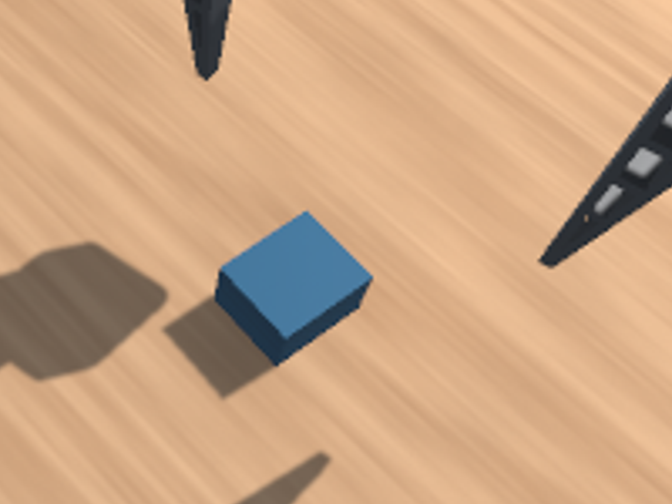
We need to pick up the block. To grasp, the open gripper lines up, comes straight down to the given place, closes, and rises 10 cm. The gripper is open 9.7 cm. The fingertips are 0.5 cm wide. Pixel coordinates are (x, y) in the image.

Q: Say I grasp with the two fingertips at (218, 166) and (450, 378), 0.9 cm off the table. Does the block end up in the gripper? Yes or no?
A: Yes
